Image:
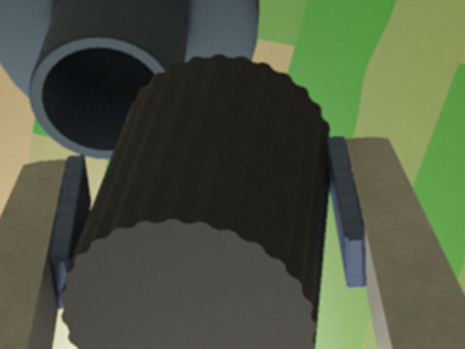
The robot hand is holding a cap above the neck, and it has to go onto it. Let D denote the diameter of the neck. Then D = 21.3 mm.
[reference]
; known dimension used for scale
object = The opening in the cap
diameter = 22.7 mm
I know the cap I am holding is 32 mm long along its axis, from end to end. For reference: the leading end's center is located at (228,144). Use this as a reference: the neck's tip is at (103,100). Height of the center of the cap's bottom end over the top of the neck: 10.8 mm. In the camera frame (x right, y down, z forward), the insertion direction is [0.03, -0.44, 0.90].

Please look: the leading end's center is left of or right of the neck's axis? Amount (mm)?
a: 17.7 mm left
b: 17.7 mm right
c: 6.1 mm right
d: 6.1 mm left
b
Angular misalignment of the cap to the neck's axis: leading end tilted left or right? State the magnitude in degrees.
5.7° right
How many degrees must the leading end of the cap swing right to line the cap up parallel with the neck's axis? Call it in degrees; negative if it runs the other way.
-5.7
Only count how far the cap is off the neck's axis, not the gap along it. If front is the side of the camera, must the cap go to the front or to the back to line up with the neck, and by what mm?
To the back, 3.7 mm.
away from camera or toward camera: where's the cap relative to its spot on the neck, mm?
toward camera, 3.7 mm
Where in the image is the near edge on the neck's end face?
(110,39)
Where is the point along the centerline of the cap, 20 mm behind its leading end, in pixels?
(204,247)
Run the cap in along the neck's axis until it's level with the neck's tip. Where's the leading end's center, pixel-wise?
(231,97)
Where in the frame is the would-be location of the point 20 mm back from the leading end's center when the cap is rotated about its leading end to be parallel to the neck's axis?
(221,249)
